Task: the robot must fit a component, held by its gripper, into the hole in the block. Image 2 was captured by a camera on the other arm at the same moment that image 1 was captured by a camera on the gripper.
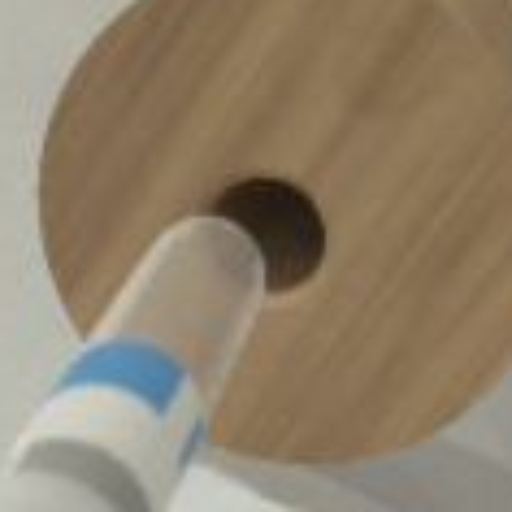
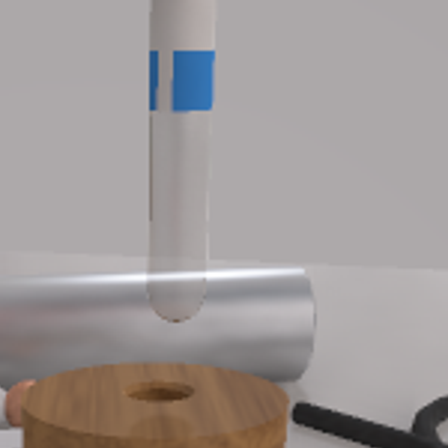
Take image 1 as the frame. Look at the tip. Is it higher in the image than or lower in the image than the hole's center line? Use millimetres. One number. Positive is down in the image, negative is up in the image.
-3
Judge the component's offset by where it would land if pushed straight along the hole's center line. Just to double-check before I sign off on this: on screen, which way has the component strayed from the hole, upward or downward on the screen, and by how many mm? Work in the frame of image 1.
Upward, 3 mm
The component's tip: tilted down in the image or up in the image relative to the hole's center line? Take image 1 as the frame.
down
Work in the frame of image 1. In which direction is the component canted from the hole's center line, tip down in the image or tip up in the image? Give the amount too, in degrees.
down, 1.5 degrees
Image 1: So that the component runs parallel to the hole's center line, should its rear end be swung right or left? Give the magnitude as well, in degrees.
left, 1.7 degrees
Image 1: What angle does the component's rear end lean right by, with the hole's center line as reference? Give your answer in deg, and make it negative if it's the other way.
1.7
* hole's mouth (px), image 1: (263, 239)
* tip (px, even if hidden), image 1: (215, 260)
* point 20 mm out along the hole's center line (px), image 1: (222, 314)
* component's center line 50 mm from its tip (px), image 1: (82, 495)
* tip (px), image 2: (176, 320)
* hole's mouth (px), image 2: (158, 391)
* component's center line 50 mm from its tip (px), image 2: (183, 10)
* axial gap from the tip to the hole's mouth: 14 mm
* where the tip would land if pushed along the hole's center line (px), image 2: (174, 392)
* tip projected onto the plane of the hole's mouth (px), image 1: (244, 213)
